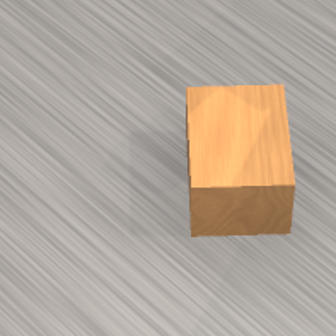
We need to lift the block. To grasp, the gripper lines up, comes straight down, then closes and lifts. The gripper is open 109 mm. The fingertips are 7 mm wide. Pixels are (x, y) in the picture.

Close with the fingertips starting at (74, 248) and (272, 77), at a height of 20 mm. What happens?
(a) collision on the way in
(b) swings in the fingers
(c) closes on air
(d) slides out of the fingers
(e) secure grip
d
